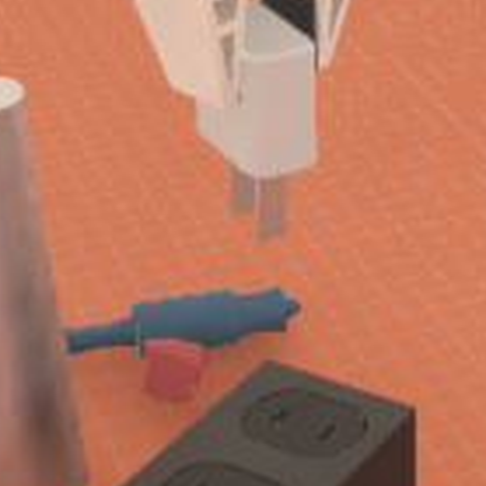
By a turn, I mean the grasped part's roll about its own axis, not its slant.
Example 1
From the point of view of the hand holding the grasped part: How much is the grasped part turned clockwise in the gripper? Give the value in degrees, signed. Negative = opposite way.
18
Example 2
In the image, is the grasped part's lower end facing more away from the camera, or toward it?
away
